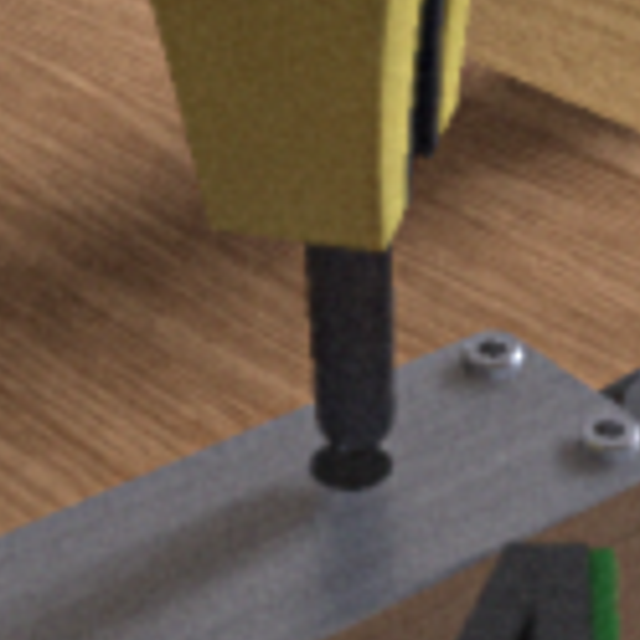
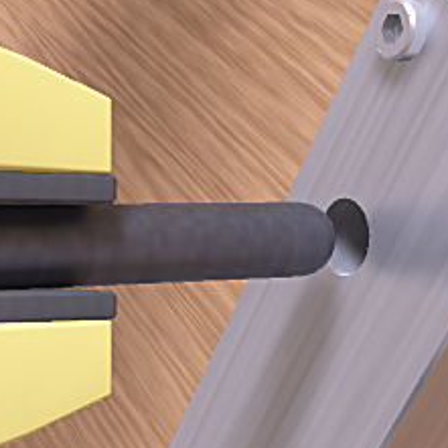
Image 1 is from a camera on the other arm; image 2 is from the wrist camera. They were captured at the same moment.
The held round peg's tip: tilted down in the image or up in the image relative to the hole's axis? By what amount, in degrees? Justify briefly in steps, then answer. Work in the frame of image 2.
Tip at (327, 238)
30 mm back along its center line: (43, 246)
If it were straight, that would be at (47, 237)
The difference has a component of 9.1 px down in the image
At about 11.87 px/mm, that's 9.1 / 11.87 = 0.8 mm
Its tail end leans asin(0.8 / 30) = 2° that way, so its tip points up in the image
So: Up, 2°
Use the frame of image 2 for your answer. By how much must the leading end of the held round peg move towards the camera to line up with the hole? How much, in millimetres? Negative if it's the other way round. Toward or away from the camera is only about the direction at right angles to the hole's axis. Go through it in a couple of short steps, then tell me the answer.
Image 2: tip at (327, 238), hole at (344, 236)
Image 1: tip at (356, 443), hole at (350, 465)
Let g be the gap along the axis, d the offset away from image 2's camera, and s the offset downward in image 2
s ≈ 0.2 mm
In image 2 it looks 1.6 mm out along the axis: 0.77 g + 0.63 d = 1.6
In image 1 it looks 0.6 mm across the axis (right is positive): -0.96 d - 0.27 s = 0.6
Solving: g = 2.6 mm, d = -0.7 mm
So: -0.7
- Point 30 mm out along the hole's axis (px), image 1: (347, 153)
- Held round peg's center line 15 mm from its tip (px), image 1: (350, 297)
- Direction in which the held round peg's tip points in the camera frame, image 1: [0.03, 0.69, 0.72]
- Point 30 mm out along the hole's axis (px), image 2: (72, 235)
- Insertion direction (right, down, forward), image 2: [0.82, 0.00, 0.57]
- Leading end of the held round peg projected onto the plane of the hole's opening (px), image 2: (348, 238)
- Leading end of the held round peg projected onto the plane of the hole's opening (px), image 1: (356, 467)
